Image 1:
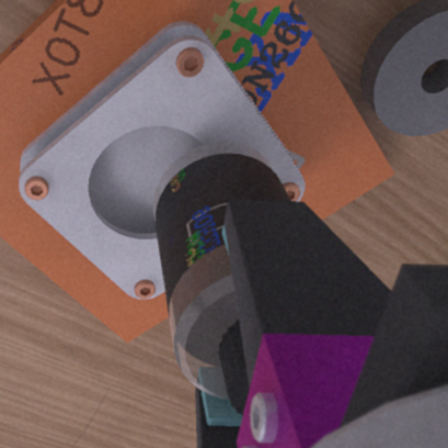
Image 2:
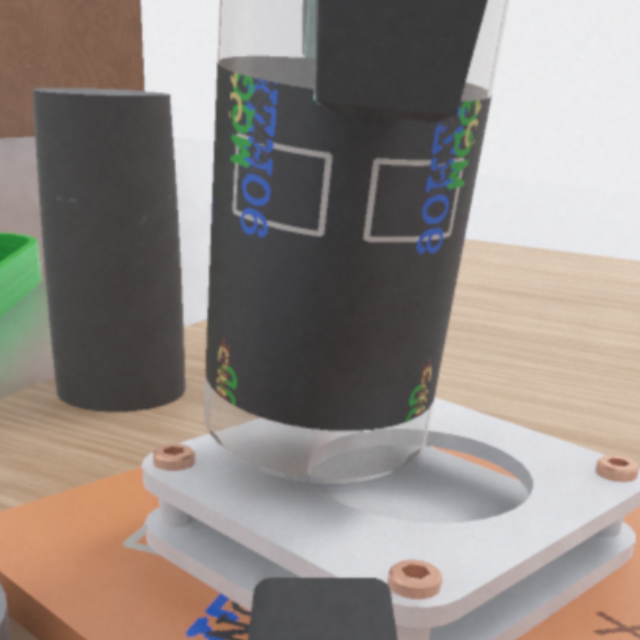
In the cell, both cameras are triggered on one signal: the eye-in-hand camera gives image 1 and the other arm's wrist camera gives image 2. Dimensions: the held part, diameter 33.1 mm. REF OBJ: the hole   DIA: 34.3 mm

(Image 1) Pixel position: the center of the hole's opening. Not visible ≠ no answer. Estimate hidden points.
(152, 186)
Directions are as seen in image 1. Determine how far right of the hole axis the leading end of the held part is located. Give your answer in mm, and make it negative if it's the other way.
14.9
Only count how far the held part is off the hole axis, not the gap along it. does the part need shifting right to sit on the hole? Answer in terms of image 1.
no
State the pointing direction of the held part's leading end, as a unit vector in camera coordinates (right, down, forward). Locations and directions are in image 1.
[0.00, -0.61, 0.79]
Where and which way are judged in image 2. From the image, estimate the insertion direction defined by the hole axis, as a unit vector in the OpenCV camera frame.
[-0.04, 0.89, 0.46]
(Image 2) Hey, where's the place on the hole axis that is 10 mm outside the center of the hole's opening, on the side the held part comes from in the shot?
(425, 409)
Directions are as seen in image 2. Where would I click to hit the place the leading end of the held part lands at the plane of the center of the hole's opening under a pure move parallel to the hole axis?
(313, 467)
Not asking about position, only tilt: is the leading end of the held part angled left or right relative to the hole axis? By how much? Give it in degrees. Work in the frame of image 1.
1° right
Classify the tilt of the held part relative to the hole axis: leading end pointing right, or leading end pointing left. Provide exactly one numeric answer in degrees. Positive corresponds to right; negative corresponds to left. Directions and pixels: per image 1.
1
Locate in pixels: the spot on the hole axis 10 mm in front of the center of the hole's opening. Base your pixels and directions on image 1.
(156, 207)
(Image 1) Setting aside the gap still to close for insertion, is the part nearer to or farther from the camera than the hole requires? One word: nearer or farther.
farther
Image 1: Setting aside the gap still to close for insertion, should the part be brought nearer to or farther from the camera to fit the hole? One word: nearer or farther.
nearer
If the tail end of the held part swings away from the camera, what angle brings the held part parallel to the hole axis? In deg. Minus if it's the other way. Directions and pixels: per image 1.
6
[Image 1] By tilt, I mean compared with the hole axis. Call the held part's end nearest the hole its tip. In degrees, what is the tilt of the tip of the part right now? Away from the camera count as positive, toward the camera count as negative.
+6°
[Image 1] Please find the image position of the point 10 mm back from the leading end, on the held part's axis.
(221, 217)
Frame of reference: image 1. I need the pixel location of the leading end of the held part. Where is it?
(215, 199)
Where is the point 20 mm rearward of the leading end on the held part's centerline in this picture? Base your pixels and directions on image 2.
(329, 304)
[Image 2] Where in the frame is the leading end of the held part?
(314, 433)
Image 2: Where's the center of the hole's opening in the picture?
(419, 470)
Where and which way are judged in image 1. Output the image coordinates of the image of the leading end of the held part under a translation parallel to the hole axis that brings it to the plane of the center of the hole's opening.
(211, 188)
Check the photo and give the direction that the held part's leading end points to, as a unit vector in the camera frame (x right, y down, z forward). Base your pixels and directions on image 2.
[-0.10, 0.84, 0.54]
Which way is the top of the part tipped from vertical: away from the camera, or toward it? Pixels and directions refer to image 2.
toward
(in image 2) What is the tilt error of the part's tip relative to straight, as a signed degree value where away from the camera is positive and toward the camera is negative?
+5°
